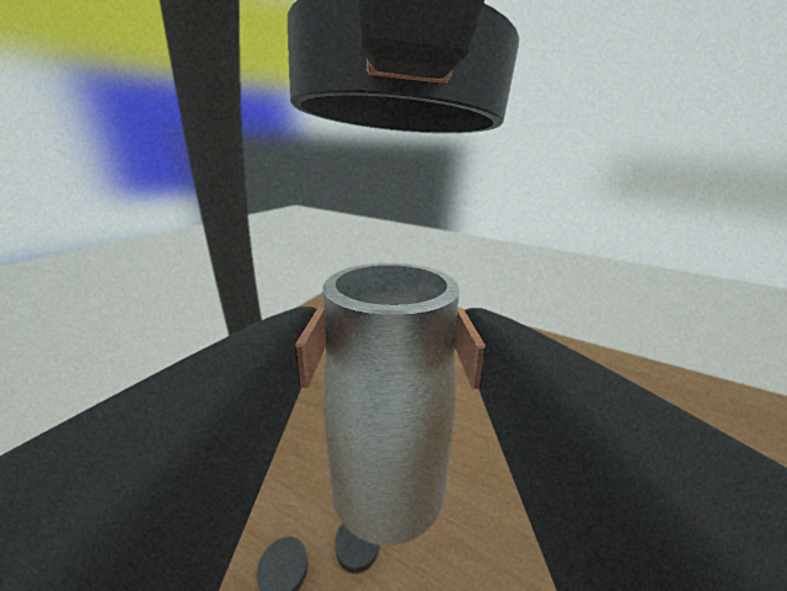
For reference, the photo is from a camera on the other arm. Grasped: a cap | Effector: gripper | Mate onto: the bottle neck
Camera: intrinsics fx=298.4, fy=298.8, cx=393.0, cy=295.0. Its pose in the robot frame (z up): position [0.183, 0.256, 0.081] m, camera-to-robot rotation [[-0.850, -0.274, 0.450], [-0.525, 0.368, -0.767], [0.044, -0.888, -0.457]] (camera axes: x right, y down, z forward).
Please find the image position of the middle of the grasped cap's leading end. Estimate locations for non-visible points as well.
(397, 118)
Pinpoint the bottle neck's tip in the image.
(391, 281)
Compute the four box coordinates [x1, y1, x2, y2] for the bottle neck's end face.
[325, 262, 456, 309]
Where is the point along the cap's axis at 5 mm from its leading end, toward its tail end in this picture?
(399, 90)
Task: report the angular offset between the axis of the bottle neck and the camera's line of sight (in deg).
69
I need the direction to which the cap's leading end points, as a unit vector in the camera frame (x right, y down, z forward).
[-0.08, 0.92, 0.39]
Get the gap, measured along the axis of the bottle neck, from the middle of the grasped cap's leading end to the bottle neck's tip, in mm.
39.5
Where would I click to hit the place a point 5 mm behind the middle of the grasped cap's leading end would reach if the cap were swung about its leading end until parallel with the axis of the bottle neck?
(398, 90)
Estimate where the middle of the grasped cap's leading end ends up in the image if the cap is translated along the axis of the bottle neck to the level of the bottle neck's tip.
(394, 291)
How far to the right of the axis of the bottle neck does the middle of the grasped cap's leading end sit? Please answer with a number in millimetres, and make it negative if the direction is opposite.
0.9
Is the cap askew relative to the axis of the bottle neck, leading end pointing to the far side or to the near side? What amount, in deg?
0°
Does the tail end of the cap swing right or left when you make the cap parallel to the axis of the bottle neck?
Left
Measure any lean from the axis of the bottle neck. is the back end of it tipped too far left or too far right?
right
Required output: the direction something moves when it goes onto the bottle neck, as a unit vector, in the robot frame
[-0.06, 0.05, -1.00]
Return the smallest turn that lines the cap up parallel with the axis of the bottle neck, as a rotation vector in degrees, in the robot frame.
[-2, 3, 0]
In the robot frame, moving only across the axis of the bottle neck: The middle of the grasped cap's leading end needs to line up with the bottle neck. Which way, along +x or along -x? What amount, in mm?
4.7 mm +x
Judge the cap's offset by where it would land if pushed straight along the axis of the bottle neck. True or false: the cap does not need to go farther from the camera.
False
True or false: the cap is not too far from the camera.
True
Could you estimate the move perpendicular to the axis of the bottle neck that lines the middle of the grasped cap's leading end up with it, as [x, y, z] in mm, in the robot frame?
[4.7, -6.0, -0.6]
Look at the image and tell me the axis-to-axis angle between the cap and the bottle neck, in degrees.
4
